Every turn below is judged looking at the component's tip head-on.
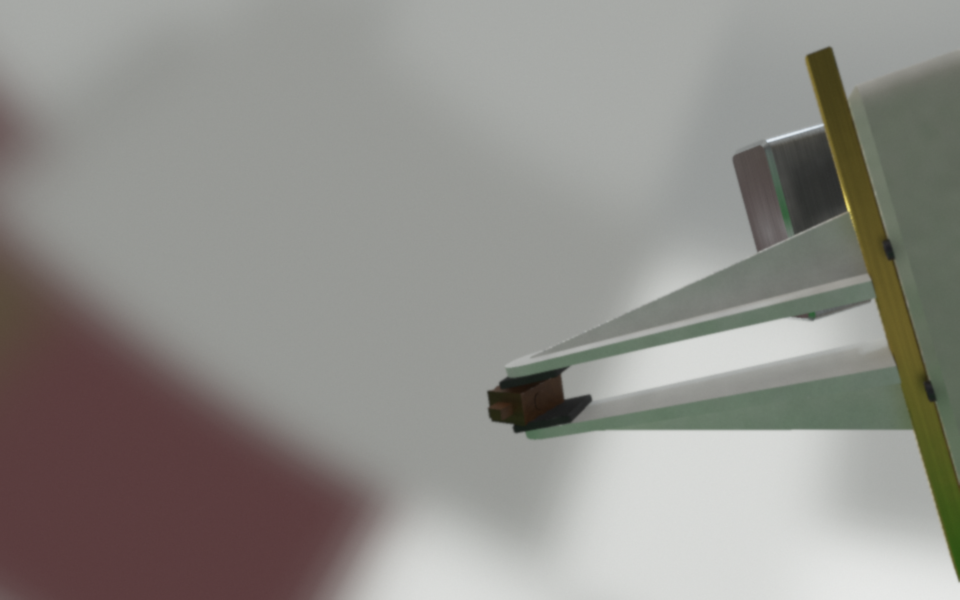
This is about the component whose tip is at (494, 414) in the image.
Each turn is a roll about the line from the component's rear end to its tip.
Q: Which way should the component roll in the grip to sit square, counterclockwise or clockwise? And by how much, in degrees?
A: 11.6° counterclockwise
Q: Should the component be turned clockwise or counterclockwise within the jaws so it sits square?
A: counterclockwise
